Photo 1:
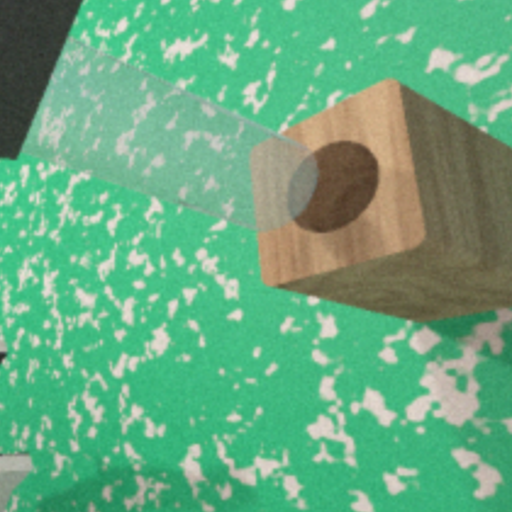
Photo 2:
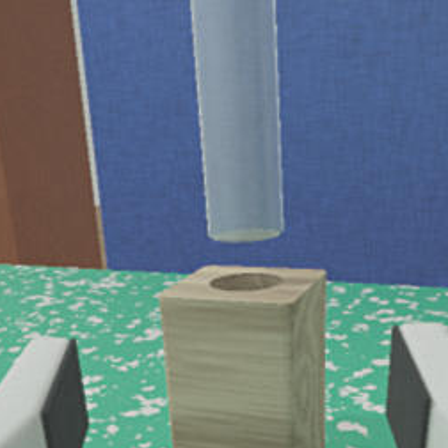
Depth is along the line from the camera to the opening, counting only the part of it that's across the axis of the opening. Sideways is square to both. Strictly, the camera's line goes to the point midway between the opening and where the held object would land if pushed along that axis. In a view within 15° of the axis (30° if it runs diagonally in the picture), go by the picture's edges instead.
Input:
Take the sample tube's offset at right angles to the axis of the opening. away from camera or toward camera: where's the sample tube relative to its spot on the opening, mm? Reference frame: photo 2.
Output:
toward camera, 5 mm
